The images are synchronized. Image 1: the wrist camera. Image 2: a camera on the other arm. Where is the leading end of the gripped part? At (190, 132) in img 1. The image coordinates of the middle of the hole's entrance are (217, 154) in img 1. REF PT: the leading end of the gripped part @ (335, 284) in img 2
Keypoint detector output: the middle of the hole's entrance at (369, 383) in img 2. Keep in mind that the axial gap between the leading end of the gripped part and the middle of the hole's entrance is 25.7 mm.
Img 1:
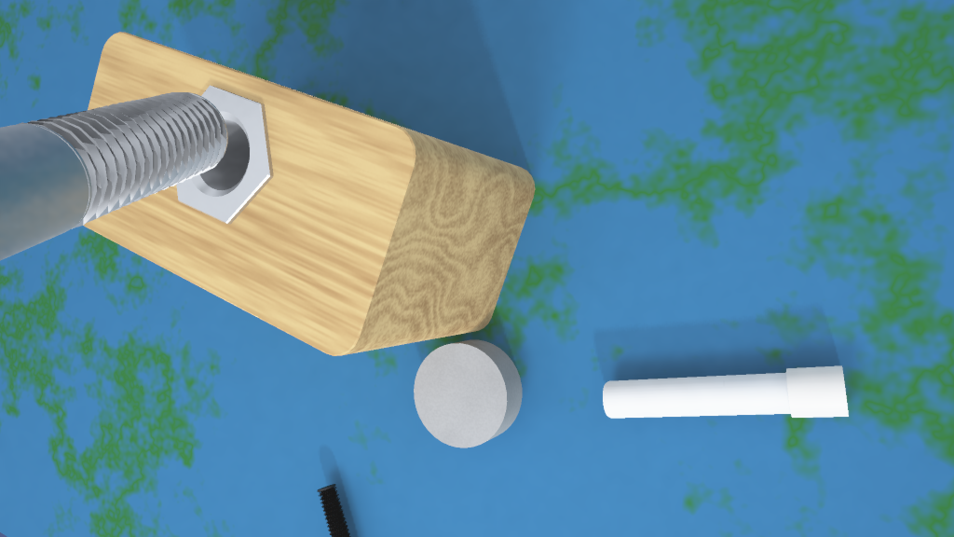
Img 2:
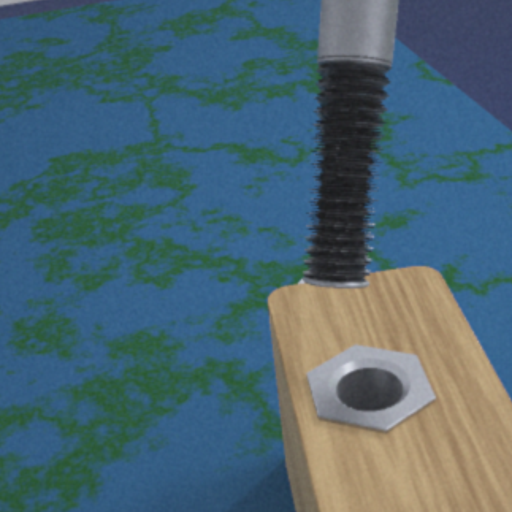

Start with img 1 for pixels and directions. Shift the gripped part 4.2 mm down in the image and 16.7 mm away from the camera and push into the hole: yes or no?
No. Tilt the gripped part's back end 15° up in the image and 23° away from the camera, pivoting on its tip. Then make that move, and guide it straight in.
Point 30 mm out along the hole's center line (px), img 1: (126, 136)
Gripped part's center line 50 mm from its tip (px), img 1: (57, 174)
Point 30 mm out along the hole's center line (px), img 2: (370, 298)
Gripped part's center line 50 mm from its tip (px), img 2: (352, 87)
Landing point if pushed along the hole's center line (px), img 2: (337, 355)
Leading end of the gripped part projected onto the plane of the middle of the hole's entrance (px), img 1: (264, 148)
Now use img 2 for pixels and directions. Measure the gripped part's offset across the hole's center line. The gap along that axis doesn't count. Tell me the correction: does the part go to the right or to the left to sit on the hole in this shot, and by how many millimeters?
To the right, 9.7 millimeters
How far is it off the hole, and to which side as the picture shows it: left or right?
9.7 mm to the left
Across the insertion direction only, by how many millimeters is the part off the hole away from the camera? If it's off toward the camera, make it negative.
+14.3 mm
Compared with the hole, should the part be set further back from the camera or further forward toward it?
Further forward
